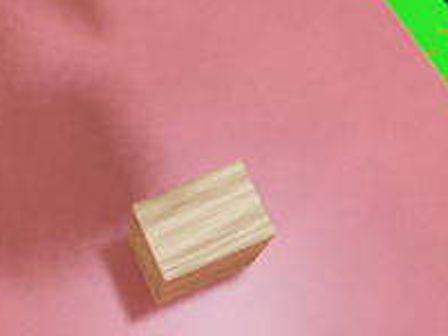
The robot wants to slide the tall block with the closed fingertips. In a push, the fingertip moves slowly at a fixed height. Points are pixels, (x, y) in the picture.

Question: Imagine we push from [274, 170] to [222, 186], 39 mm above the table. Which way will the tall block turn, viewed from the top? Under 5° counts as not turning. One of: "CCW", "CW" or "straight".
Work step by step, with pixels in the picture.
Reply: In the picture, it goes mostly left.
The center of mass is at [196, 237].
The push's line passes above the center of mass.
Pushing left, above the center of mass, turns it counterclockwise.
Answer: CCW
